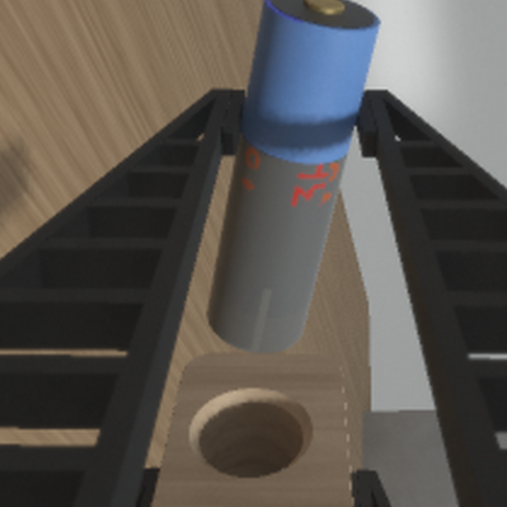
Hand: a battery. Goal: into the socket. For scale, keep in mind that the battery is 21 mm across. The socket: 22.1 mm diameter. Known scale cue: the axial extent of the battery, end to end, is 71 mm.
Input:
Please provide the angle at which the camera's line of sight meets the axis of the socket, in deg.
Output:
48.6 degrees
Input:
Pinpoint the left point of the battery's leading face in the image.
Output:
[206, 313]
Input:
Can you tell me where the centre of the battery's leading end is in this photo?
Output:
[255, 319]
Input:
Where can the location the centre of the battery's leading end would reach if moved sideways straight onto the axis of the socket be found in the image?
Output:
[249, 341]
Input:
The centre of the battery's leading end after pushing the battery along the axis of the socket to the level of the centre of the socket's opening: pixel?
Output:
[256, 403]
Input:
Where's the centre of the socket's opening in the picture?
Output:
[251, 429]
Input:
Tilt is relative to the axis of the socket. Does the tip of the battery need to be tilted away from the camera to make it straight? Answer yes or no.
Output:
no
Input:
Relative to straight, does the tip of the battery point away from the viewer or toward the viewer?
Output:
away
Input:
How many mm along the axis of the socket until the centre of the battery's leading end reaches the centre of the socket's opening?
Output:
21.8 mm
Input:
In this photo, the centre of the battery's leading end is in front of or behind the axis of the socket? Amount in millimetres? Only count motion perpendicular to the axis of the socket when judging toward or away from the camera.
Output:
behind, 7.8 mm
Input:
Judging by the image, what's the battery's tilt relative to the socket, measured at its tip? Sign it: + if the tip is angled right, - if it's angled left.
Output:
-10.3°
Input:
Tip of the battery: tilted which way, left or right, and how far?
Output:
10.3° to the left
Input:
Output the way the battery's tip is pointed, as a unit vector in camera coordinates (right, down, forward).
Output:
[-0.19, 0.90, 0.40]
